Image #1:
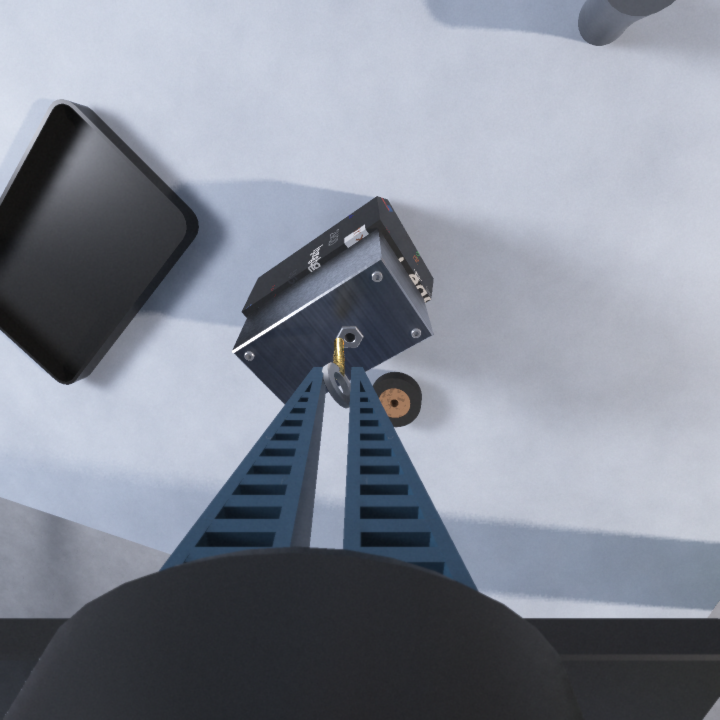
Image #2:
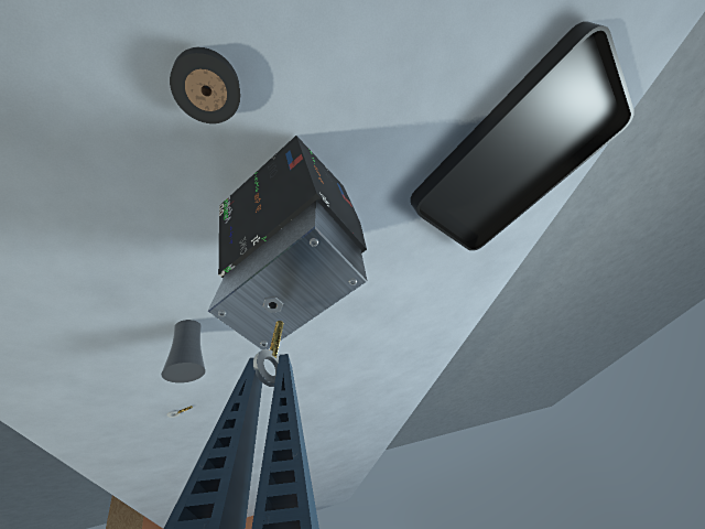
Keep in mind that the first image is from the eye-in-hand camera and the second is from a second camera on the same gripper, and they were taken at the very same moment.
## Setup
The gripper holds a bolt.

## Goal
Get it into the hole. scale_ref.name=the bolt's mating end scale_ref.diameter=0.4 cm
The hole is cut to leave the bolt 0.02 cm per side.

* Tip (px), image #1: x=339, y=341
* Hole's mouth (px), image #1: x=349, y=338
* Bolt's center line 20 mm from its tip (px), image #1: x=338, y=371
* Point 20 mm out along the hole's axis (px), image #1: x=348, y=365
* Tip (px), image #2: x=279, y=323
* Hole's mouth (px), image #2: x=272, y=305
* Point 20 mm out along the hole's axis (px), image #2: x=267, y=332
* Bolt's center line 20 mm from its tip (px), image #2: x=273, y=353
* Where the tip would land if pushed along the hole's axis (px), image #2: x=281, y=310
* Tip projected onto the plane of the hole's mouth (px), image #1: x=340, y=329
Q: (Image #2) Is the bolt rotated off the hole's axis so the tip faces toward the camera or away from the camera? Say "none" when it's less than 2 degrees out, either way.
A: none
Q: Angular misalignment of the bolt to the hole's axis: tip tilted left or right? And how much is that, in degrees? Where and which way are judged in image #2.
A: Right, 2 degrees
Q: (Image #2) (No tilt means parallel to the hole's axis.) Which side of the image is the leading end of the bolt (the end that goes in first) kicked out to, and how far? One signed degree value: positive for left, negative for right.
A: -2°
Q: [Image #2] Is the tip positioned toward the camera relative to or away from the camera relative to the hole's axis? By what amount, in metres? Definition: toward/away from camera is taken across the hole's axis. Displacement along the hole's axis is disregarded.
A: Away, 0.0026 m
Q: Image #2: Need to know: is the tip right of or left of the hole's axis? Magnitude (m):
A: Right, 0.0051 m
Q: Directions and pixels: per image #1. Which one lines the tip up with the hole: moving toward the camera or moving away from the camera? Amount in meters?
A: Away, 0.0039 m
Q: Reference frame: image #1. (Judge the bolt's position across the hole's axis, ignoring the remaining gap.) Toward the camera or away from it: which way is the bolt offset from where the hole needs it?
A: Toward
